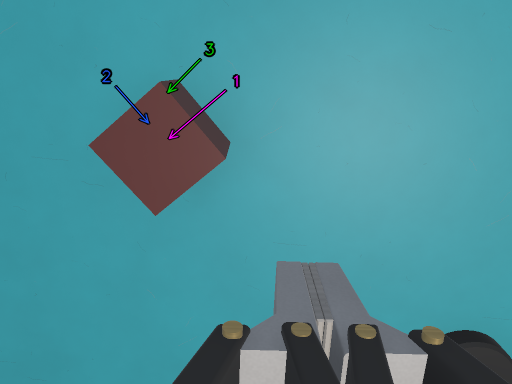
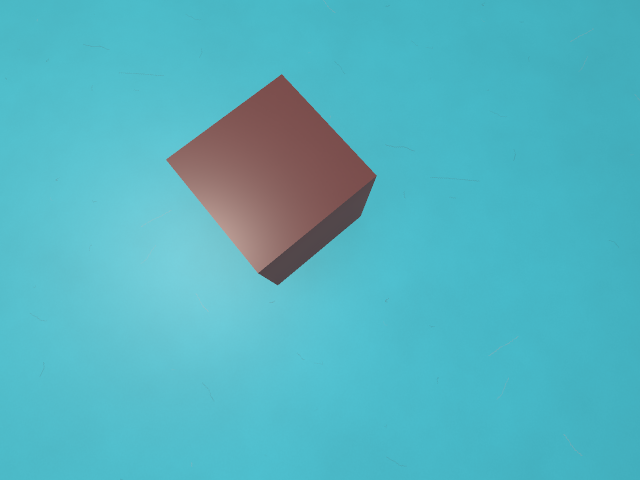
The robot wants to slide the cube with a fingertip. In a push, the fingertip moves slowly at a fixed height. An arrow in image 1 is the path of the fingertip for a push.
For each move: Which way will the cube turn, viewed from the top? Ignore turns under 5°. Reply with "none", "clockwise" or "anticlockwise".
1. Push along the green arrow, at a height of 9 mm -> anticlockwise
